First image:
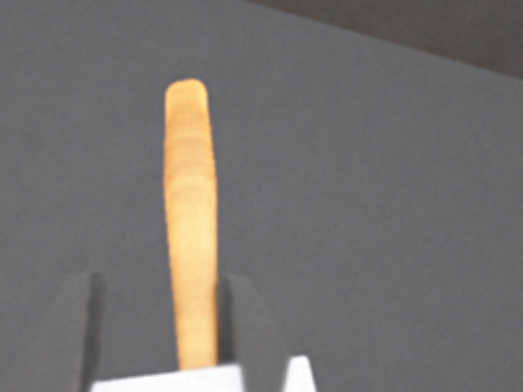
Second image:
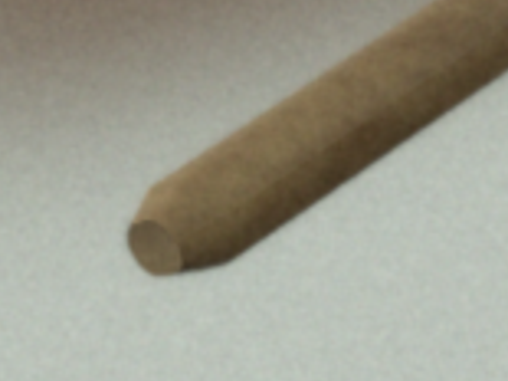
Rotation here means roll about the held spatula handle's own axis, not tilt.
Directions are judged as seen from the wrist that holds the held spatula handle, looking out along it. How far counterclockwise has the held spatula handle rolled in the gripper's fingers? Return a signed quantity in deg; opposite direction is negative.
12
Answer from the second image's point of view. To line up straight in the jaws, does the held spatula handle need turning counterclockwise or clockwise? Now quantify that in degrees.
counterclockwise, 12 degrees
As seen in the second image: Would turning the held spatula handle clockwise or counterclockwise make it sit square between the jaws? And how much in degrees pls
counterclockwise, 12 degrees
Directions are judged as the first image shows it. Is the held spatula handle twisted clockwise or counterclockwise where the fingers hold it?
counterclockwise
